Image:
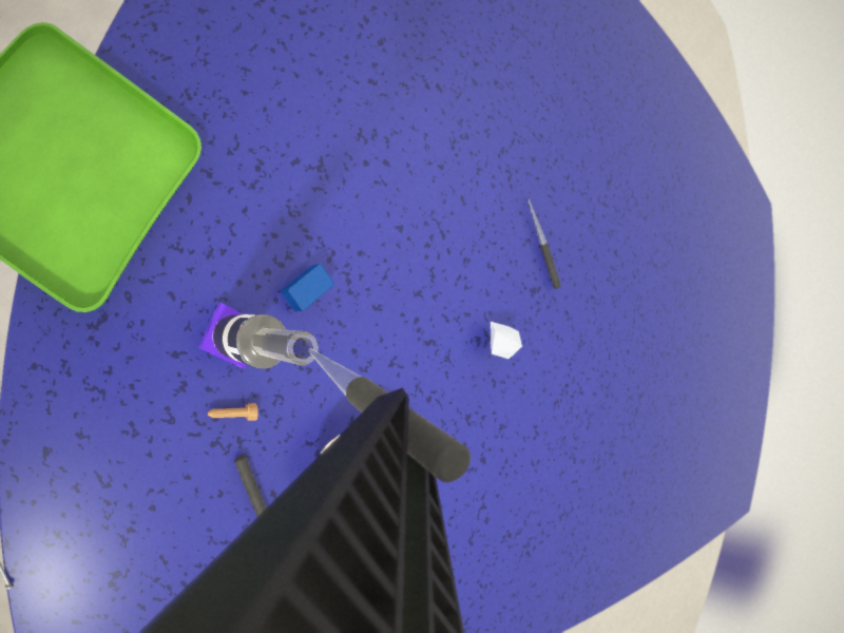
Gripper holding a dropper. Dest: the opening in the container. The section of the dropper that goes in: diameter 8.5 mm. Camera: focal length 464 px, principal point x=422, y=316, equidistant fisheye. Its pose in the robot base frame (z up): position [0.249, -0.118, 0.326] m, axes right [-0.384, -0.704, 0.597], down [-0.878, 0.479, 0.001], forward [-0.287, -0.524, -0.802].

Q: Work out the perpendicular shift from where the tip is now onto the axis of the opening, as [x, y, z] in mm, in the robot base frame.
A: [0.6, 0.2, 0.0]

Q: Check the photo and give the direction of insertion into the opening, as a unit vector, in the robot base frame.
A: [0.00, 0.00, -1.00]

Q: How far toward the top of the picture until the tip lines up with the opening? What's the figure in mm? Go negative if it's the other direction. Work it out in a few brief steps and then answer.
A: Tip at x=310, y=350, opening at x=303, y=348
Gap along the axis ≈ 6.7 mm
Pushed straight in, it lands at x=304, y=349
Its miss has a component of 0.7 px toward the bottom of the picture
Scale that way ≈ 2.35 px/mm
Offset = 0.7 / 2.35 = 0.3 mm
Final answer: 0.3

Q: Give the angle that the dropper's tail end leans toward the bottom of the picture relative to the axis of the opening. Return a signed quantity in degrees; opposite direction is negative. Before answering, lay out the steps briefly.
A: Tip at x=310, y=350
50 mm back along its center line: x=355, y=387
If it were straight, that would be at x=371, y=360
The difference has a component of 29.1 px toward the bottom of the picture
At about 3.13 px/mm, that's 29.1 / 3.13 = 9.3 mm
Its tail end leans asin(9.3 / 50) = 11° that way, so its tip points toward the top of the picture
Final answer: 11

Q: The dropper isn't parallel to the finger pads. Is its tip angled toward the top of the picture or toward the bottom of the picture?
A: up

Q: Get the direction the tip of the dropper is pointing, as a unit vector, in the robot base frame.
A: [0.10, -0.17, -0.98]

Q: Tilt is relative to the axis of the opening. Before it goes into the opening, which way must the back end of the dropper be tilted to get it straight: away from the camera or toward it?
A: The back end must be tilted 4° away from the camera.
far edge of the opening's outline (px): x=313, y=350
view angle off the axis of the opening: 22°
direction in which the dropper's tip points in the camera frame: [-0.50, -0.17, 0.85]
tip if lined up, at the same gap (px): x=309, y=349
